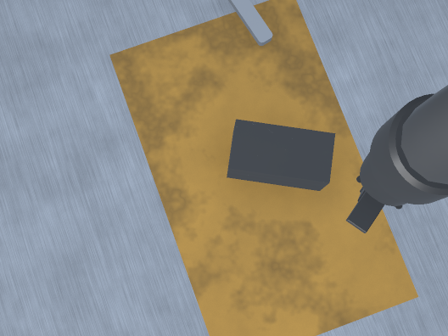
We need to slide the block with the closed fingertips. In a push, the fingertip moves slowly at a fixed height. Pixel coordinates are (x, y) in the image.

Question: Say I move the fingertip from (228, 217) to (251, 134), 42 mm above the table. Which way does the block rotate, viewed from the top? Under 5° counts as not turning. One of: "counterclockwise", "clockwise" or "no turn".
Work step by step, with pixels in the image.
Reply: In the image, it goes mostly up.
The center of mass is at (279, 156).
The push's line passes left of the center of mass.
Pushing up, left of the center of mass, turns it clockwise.
Answer: clockwise
